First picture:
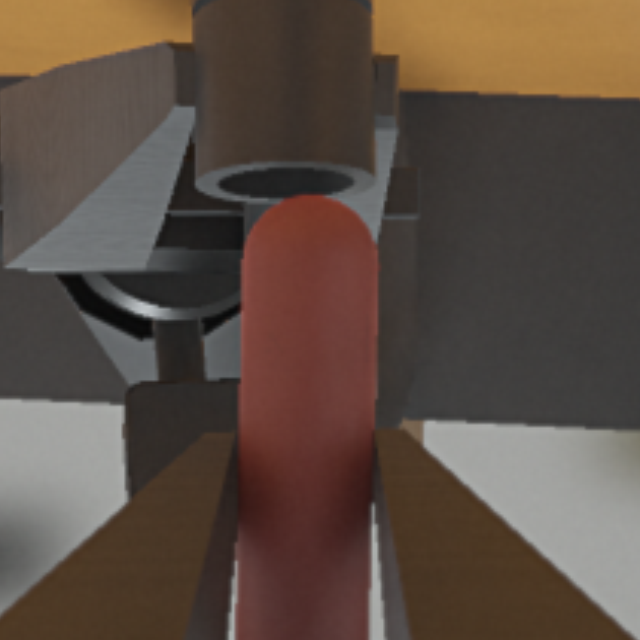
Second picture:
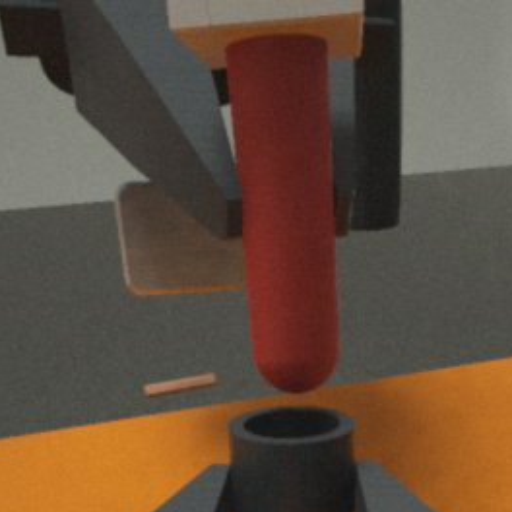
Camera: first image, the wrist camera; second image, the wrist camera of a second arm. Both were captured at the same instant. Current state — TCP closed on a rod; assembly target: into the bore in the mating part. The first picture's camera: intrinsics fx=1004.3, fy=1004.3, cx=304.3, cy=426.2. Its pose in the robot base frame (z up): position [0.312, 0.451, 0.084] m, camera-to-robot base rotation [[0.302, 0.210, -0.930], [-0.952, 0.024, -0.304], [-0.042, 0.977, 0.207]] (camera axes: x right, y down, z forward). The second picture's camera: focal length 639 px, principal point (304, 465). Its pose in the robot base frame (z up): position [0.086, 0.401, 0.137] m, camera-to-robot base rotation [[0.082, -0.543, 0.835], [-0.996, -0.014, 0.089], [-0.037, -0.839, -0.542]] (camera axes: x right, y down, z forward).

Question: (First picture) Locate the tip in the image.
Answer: (312, 197)
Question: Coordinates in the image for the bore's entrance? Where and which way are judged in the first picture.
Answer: (285, 184)
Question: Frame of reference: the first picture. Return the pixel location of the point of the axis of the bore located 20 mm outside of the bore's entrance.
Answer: (289, 342)
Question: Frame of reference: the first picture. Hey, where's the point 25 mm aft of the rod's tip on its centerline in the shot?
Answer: (307, 408)
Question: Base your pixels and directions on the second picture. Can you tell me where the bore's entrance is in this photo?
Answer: (291, 423)
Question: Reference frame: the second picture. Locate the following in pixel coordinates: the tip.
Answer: (298, 391)
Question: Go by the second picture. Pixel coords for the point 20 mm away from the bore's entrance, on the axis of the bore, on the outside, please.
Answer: (288, 309)
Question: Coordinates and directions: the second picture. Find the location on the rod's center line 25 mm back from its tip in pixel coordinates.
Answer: (289, 254)
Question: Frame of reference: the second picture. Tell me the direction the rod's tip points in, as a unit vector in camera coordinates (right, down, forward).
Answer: [0.06, 0.92, 0.38]
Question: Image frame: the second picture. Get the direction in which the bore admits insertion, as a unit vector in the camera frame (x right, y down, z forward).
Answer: [0.02, 0.93, 0.36]
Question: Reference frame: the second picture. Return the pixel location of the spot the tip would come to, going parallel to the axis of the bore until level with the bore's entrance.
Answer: (298, 409)
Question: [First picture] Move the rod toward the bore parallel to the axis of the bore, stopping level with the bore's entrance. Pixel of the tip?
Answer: (311, 167)
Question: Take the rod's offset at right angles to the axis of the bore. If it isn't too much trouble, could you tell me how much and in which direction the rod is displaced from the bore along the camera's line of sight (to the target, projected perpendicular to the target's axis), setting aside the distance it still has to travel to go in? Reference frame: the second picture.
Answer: 9 mm away from the camera
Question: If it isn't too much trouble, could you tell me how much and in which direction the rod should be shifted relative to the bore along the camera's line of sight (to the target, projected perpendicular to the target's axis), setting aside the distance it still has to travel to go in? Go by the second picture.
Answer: 9 mm toward the camera
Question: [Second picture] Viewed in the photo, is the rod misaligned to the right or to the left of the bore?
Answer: Right
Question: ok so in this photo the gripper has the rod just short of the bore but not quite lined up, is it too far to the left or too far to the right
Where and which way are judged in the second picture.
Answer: too far to the right
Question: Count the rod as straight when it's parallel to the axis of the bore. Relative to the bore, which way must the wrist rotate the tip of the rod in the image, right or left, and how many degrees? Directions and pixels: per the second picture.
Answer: Left, 2 degrees
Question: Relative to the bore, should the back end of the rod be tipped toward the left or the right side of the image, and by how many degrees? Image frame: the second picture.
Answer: Toward the right side, 2 degrees
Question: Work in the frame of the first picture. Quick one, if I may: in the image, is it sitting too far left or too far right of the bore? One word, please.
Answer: right
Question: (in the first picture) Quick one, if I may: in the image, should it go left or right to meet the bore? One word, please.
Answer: left
